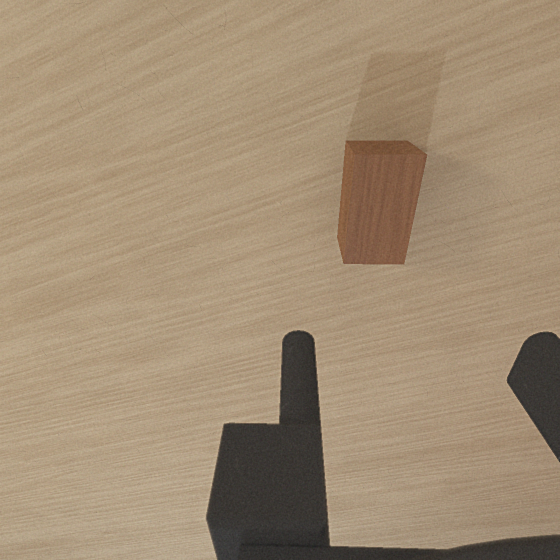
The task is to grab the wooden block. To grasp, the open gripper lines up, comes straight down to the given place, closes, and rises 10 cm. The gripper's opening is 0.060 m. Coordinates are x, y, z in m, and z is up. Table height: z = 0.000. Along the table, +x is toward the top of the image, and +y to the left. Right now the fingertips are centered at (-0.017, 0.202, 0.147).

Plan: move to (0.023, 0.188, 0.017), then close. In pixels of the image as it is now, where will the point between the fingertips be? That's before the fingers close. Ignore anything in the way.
(386, 136)

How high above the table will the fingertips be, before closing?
0.017 m

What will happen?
It's held firmly, and lifts cleanly.

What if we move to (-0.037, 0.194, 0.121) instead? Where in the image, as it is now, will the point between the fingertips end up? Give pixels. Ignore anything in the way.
(404, 348)
